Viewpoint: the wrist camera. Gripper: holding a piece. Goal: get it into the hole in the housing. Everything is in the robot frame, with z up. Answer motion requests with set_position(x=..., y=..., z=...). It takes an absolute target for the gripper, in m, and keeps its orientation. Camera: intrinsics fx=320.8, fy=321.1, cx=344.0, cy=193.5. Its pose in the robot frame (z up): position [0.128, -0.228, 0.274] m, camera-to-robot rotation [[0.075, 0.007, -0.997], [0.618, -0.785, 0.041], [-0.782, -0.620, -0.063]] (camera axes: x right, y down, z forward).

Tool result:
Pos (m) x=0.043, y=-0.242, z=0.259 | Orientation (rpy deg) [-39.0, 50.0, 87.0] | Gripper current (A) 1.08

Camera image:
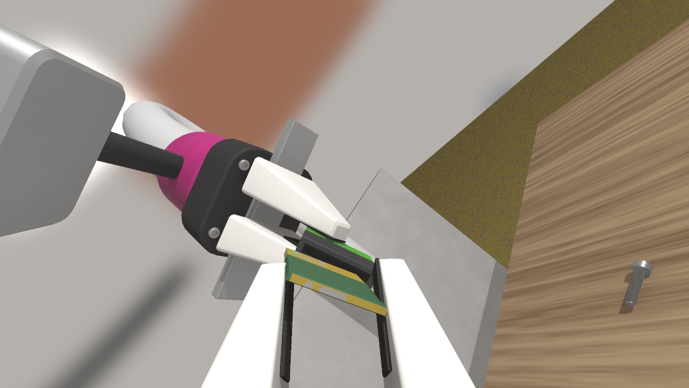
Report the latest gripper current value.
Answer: 1.08 A
